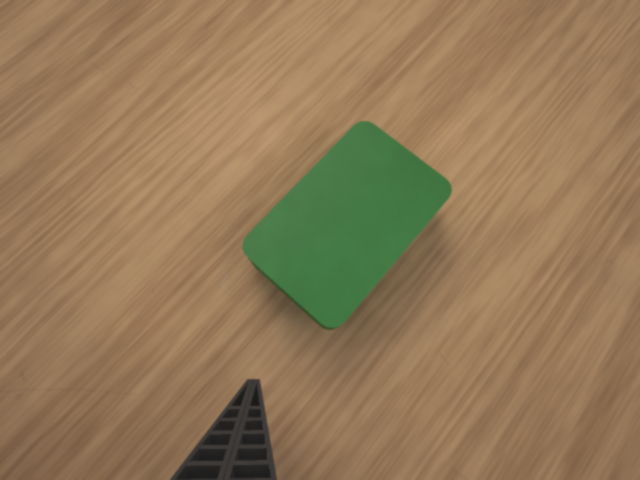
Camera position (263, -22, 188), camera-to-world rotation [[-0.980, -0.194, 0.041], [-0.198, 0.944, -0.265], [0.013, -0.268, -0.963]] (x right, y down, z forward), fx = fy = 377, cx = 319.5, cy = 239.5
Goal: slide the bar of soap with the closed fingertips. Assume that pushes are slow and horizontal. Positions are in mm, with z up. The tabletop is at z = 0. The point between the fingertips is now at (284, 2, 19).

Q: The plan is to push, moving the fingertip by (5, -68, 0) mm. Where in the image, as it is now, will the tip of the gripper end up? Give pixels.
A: (279, 238)

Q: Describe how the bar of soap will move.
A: It slides, and turns clockwise by about 20° (seen from above).

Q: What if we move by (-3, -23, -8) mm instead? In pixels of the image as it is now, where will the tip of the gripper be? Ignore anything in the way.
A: (275, 339)

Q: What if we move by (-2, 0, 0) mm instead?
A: (258, 393)

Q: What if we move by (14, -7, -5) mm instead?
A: (229, 368)

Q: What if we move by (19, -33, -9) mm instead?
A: (235, 306)
